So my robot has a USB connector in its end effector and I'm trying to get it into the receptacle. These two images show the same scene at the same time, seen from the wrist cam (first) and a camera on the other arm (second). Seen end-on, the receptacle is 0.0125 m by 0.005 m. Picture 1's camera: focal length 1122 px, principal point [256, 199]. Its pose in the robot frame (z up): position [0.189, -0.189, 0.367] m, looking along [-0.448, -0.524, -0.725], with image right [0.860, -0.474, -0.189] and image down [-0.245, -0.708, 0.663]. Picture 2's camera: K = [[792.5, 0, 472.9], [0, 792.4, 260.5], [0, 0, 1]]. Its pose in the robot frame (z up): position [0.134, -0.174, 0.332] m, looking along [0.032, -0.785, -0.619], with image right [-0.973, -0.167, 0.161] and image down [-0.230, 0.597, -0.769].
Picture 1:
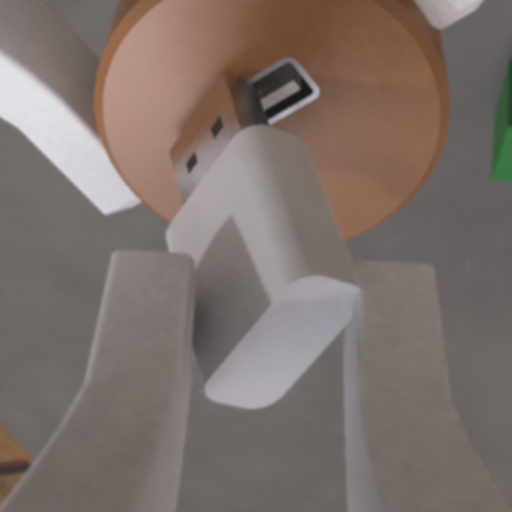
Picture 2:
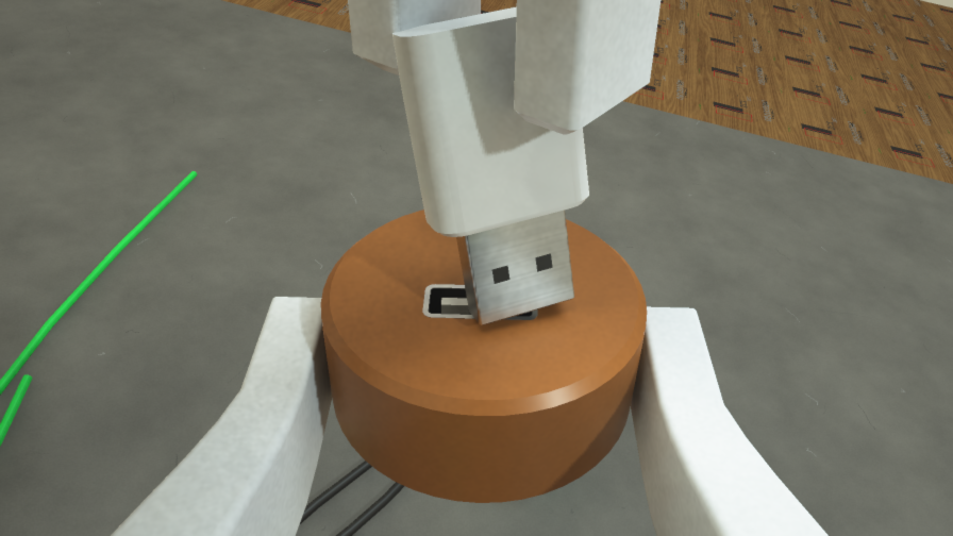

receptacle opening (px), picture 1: [257, 103]
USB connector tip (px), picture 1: [211, 118]
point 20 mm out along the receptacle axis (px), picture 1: [245, 217]
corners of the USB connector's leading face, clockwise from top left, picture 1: [222, 72], [256, 85], [200, 162], [167, 151]
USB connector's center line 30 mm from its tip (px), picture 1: [274, 319]
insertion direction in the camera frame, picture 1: [0.06, -0.62, 0.78]
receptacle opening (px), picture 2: [480, 301]
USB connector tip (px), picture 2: [521, 305]
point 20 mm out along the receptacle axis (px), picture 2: [483, 158]
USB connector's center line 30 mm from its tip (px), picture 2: [484, 49]
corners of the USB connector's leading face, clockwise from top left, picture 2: [468, 312], [560, 285], [575, 299], [480, 327]
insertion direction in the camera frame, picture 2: [-0.01, 0.80, 0.60]
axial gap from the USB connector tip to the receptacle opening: 1 mm
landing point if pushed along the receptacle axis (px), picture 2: [521, 312]
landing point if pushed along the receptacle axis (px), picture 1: [212, 113]
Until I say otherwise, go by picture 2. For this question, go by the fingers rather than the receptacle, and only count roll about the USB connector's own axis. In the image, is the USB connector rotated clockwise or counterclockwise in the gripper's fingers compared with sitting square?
clockwise
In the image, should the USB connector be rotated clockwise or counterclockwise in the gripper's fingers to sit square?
counterclockwise
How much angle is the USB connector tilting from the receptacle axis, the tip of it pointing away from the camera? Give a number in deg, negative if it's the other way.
-13.6
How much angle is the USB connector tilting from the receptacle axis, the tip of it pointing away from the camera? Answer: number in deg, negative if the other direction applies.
-13.6
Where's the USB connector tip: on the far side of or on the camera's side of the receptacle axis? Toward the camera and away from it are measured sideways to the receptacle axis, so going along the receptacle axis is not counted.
camera's side
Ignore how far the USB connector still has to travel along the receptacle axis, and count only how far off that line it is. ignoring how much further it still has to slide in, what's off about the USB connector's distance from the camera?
it's too close
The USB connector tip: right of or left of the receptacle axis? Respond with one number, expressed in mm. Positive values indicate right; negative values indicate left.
5
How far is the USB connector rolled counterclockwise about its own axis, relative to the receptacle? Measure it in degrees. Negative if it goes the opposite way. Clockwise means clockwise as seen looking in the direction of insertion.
20.8
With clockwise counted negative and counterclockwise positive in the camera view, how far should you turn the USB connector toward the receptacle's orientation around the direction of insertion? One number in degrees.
-20.8°
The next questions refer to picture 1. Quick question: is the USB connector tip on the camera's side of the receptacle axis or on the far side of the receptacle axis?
far side
